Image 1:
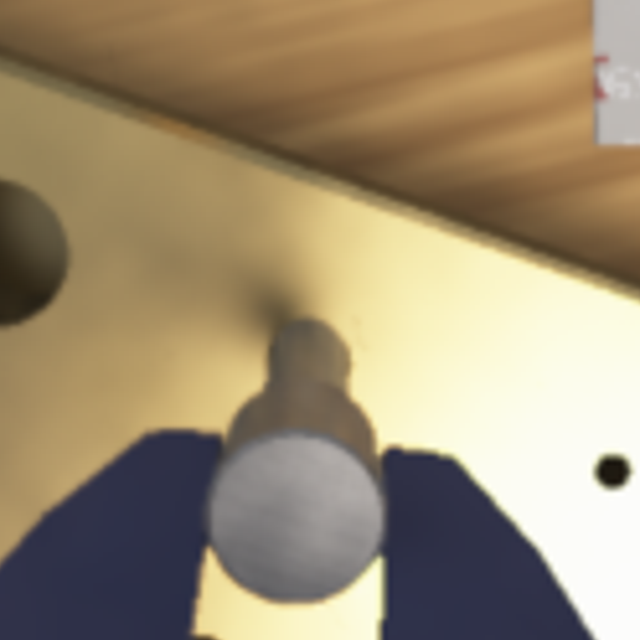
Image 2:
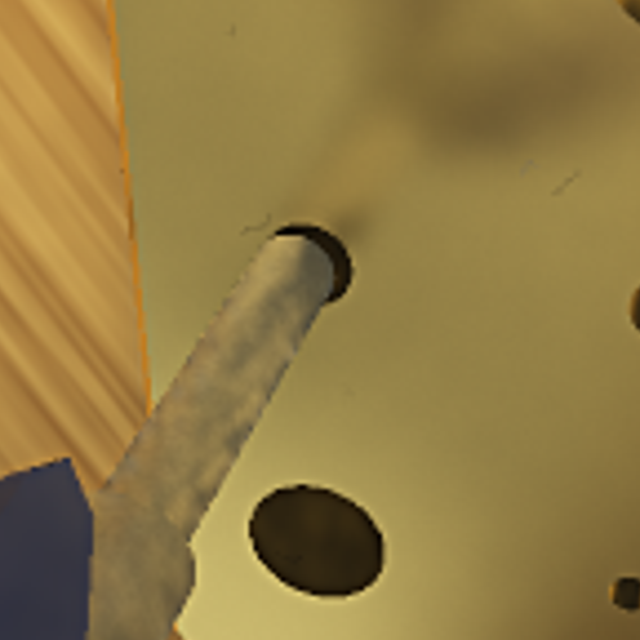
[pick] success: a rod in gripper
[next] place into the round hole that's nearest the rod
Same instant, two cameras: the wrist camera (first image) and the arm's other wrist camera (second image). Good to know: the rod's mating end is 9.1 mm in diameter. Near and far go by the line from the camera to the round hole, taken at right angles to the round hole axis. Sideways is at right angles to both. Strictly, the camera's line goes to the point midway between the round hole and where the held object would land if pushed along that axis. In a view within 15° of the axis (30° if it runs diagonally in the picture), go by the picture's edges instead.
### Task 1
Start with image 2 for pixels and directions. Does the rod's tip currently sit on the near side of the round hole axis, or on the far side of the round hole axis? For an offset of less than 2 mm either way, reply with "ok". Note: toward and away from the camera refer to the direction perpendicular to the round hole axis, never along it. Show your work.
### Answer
Leading end at (294, 271), round hole at (307, 265)
Gap along the axis ≈ 1.0 mm
Pushed straight in, it lands at (297, 266)
Its miss has a component of 6.4 px to the far side
Scale that way ≈ 7.57 px/mm
Offset = 6.4 / 7.57 = 0.8 mm
=> ok
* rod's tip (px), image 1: (309, 356)
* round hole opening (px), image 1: (309, 364)
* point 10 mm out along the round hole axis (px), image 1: (307, 380)
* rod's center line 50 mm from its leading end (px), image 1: (301, 454)
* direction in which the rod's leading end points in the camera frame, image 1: [-0.05, -0.14, 0.99]
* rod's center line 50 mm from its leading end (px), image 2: (123, 551)
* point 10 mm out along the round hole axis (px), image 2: (280, 310)
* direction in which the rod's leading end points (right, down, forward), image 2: [0.33, -0.56, 0.76]
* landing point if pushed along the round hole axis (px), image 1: (309, 354)
